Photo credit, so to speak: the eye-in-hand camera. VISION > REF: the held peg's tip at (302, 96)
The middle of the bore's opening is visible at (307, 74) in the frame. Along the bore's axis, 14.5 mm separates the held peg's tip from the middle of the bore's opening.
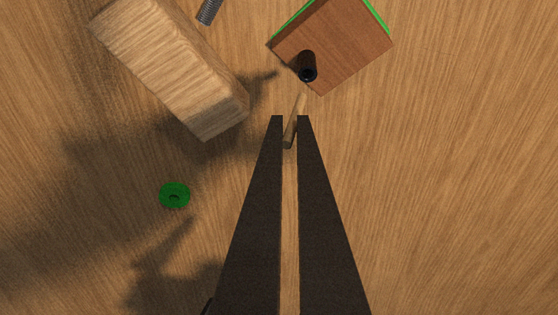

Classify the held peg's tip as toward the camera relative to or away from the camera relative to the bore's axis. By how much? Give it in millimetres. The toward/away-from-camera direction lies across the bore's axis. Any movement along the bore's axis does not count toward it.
Away, 4 mm
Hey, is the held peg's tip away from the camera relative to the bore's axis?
Yes
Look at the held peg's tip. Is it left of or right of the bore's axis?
Left
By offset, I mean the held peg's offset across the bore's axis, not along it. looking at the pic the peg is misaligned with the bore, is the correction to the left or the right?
to the right
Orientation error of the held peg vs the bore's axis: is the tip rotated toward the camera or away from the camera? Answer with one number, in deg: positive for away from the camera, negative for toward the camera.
2
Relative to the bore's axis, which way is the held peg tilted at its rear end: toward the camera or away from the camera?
Toward
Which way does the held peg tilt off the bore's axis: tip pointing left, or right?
Right
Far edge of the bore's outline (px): (307, 79)
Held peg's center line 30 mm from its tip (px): (289, 134)
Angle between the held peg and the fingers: 12°
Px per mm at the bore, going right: 1.9
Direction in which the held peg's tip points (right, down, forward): [0.21, -0.65, 0.73]
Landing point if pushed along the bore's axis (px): (301, 81)
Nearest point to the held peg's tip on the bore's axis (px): (308, 90)
